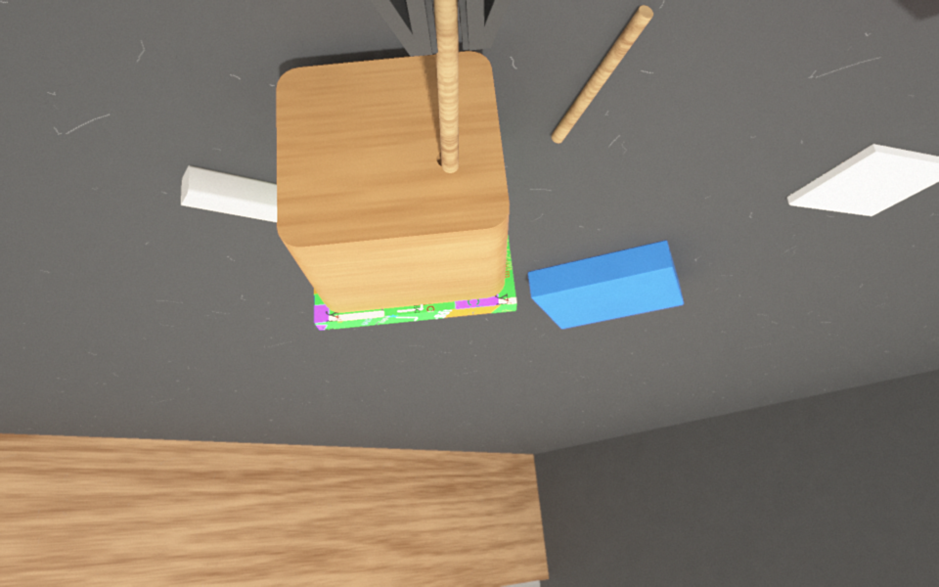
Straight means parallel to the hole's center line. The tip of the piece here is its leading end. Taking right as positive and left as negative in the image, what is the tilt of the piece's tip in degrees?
-2.2°
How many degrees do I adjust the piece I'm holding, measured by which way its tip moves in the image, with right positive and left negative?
2.2°
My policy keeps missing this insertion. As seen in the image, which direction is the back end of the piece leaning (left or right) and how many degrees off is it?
Right, 2.2 degrees
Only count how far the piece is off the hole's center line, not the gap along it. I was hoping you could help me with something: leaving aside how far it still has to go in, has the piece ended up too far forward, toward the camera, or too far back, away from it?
forward
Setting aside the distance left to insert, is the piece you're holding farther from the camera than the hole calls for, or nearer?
Nearer
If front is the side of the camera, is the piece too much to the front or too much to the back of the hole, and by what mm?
Too much to the front, 2.9 mm.
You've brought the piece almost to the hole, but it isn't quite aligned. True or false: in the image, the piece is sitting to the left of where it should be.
False
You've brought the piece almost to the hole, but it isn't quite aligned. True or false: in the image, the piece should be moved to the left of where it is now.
True
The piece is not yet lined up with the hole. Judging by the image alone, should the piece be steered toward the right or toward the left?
Toward the left
